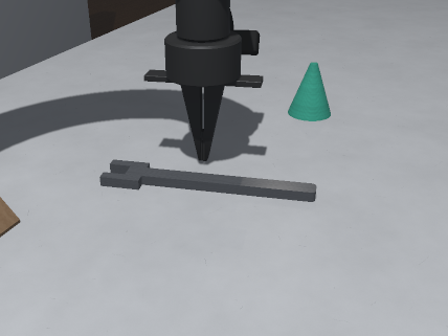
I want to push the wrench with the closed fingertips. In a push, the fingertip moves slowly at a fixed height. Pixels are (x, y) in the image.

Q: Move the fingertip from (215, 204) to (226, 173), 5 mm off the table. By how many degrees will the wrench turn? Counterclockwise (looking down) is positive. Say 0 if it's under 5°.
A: 19
